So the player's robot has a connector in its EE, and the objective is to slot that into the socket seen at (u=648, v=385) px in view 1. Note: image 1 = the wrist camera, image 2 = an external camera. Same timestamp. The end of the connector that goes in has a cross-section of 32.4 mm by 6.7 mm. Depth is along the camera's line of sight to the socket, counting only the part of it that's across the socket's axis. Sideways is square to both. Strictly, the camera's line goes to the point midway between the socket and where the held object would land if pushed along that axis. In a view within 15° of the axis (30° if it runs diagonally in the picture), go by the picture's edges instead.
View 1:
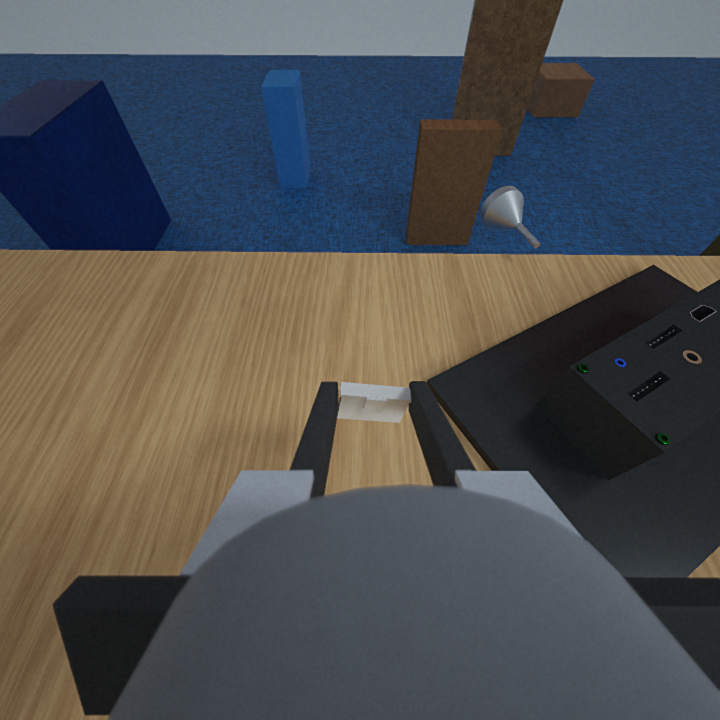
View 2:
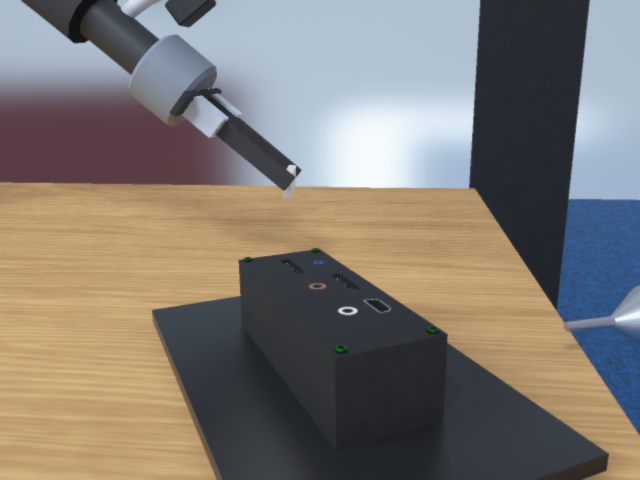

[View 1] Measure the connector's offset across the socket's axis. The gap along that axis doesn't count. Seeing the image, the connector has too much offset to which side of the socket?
The left
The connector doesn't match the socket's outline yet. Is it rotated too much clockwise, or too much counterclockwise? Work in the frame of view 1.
It's rotated too much clockwise.
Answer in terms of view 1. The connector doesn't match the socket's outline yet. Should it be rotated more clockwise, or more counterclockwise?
It should be rotated more counterclockwise.
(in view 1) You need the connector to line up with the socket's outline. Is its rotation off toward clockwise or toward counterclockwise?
It's off toward clockwise.
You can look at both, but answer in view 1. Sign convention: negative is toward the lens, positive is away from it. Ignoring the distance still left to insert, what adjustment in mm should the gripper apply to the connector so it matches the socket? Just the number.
140
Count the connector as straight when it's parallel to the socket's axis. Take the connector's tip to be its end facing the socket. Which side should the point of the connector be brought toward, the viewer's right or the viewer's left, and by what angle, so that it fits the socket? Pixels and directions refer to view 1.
The viewer's right, 3°
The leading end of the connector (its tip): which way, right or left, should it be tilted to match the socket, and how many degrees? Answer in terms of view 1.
Right, 3°
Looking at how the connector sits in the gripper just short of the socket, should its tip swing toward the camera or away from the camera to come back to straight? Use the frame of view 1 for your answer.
Its tip should swing 9° away from the camera.
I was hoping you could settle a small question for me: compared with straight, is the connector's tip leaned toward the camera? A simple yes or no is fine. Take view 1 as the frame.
Yes
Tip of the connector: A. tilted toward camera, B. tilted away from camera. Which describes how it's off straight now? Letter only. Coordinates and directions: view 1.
A
